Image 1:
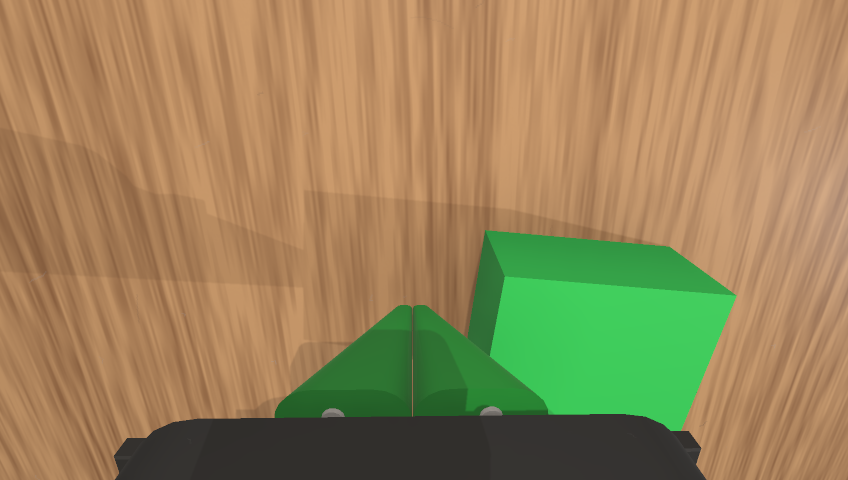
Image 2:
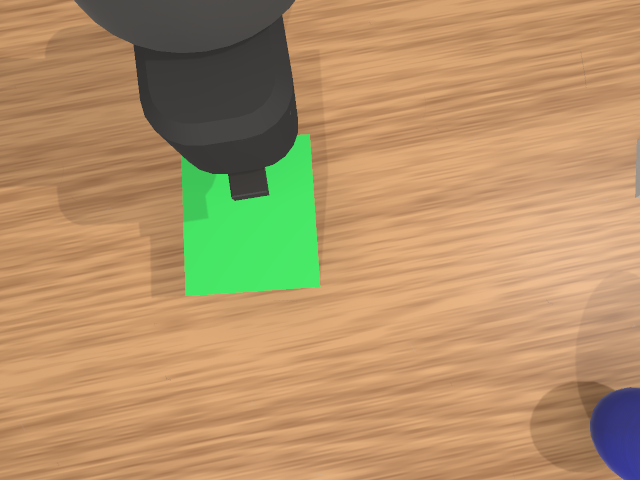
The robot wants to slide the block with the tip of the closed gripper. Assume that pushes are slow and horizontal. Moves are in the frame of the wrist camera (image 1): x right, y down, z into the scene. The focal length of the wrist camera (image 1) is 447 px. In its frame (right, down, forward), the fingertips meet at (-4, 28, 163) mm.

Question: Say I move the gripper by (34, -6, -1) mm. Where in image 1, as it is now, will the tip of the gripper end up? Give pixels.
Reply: (507, 303)

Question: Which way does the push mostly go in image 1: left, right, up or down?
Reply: right

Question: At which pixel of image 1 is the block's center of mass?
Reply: (577, 335)

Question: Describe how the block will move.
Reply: It slides, and turns clockwise by about 10° (seen from above).

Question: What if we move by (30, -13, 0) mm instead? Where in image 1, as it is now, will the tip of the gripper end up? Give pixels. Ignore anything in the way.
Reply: (494, 282)

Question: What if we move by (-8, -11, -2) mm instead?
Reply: (389, 287)
